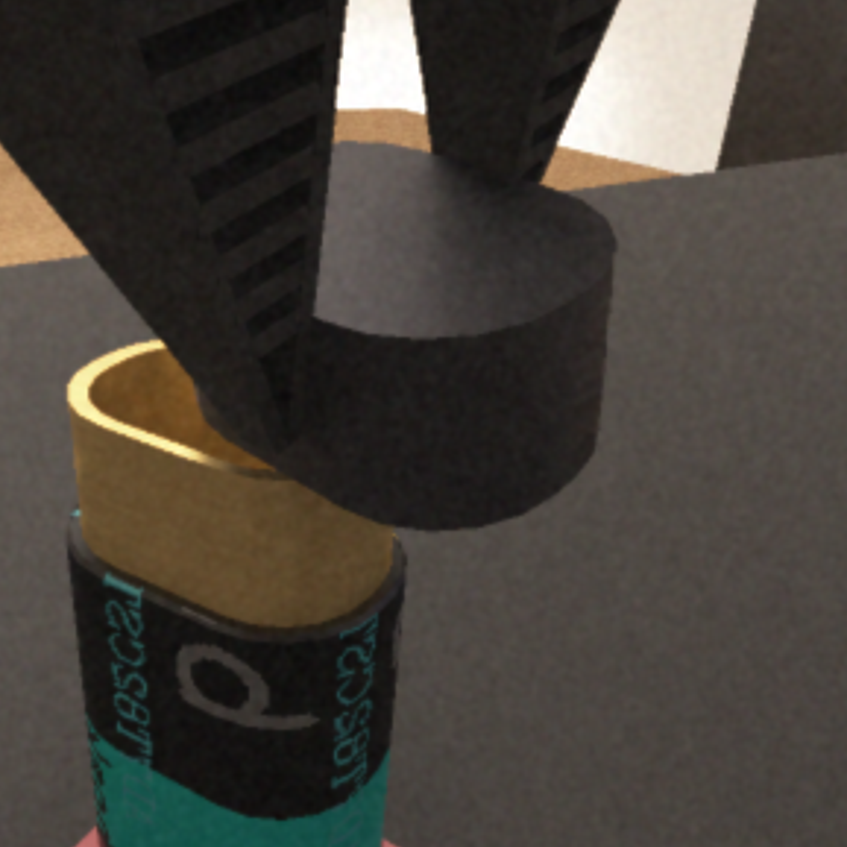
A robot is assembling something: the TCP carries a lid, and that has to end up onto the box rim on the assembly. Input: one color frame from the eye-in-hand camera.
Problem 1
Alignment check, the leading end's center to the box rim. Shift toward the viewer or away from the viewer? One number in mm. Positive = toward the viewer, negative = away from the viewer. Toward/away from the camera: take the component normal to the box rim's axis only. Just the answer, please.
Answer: -9.0
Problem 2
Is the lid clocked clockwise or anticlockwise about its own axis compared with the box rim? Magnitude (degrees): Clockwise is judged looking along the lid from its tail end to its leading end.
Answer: 13° clockwise
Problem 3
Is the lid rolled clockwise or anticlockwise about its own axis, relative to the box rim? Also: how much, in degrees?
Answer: 13° clockwise
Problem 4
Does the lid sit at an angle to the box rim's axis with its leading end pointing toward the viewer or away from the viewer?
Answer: Away
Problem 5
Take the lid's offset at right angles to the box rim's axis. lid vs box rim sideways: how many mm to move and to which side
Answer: 16.4 mm, left
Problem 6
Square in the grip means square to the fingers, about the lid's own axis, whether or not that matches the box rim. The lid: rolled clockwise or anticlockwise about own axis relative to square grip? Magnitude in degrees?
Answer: 6° clockwise
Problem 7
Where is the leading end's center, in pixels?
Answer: (388, 402)
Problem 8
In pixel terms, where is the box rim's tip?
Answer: (233, 401)
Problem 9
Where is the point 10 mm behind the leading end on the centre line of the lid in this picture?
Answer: (383, 317)
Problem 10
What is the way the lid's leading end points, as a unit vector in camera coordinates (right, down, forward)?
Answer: [0.08, 0.78, 0.62]
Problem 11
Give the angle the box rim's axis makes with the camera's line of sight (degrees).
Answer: 63
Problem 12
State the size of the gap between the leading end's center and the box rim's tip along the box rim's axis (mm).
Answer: 4.9
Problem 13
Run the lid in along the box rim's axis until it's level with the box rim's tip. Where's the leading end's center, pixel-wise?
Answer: (385, 445)
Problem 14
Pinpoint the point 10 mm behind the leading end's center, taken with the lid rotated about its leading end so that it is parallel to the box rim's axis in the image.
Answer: (395, 310)
